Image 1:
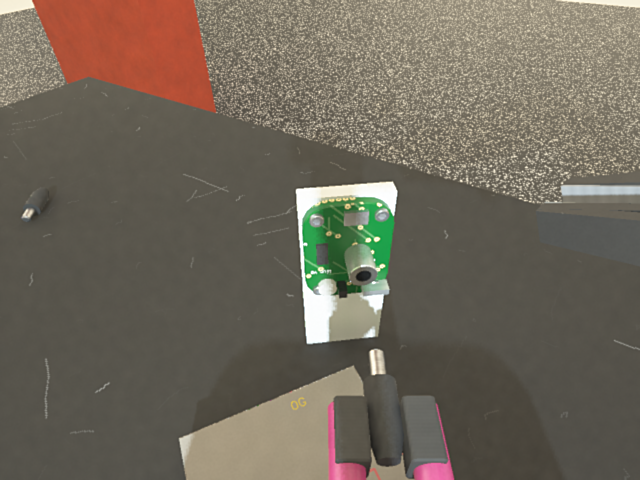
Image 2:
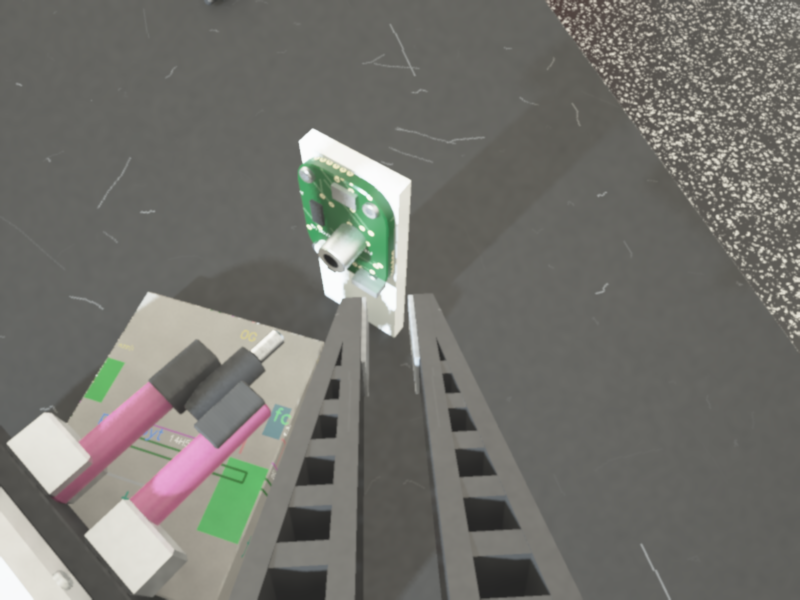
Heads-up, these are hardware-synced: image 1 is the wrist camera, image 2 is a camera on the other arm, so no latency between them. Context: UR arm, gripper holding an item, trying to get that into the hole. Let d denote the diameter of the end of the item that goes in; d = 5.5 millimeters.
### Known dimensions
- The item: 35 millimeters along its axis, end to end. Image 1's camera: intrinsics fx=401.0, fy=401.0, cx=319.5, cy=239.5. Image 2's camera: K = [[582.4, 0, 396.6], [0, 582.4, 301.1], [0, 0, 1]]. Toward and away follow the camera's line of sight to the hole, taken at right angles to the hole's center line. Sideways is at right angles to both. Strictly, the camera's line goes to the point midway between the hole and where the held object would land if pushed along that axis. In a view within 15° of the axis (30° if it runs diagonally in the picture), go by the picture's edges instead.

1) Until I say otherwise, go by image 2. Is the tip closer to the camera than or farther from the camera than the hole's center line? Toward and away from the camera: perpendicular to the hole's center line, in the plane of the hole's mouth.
Farther
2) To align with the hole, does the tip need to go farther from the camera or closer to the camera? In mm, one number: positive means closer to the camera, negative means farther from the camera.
+8.9
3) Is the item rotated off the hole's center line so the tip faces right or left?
Right
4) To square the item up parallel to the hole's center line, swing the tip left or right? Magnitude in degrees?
6° left
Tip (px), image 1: [375, 352]
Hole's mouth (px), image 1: [363, 276]
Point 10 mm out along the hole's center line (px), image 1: [369, 296]
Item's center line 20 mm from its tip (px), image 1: [382, 410]
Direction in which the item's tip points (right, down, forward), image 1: [0.00, -0.66, 0.75]
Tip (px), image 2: [280, 334]
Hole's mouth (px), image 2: [330, 260]
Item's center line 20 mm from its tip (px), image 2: [230, 379]
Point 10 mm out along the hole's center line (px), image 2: [311, 282]
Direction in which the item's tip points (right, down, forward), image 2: [0.65, -0.65, 0.39]
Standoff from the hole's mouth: 26.4 mm
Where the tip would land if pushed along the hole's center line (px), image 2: [331, 276]
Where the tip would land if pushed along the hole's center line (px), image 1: [360, 293]
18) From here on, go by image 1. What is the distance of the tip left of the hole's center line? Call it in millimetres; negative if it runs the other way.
+2.6
